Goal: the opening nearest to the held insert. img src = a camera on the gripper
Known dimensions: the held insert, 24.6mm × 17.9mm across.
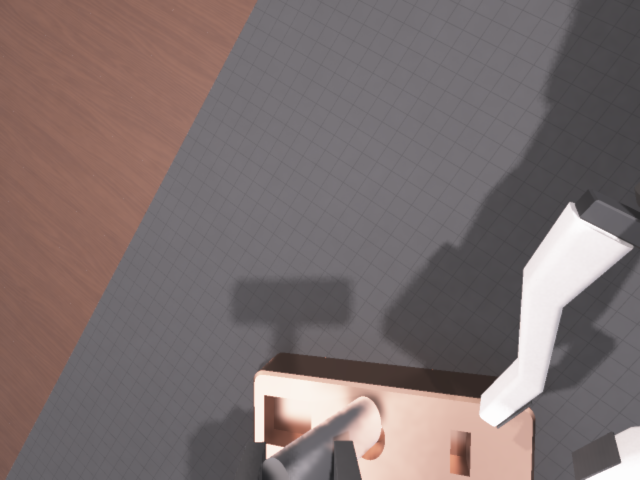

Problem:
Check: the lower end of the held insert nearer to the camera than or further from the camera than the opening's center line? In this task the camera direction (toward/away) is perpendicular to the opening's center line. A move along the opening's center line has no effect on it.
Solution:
Nearer
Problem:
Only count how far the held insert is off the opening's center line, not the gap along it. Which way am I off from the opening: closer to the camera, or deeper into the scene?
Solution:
Closer to the camera.
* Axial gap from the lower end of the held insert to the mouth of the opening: 0.0035 m
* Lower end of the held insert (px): (365, 421)
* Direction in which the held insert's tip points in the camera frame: [0.60, 0.03, 0.80]
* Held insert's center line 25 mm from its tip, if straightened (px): (357, 452)
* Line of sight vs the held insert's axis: 39°
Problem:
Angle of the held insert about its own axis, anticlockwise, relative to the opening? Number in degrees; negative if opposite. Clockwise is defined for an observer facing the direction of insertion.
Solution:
0
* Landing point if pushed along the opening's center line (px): (366, 417)
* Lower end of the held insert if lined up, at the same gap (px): (366, 441)
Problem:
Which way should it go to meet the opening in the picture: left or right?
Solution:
Right
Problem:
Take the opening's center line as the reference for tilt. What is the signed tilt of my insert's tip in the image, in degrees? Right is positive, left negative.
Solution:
22°
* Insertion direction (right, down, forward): [0.27, -0.04, 0.96]
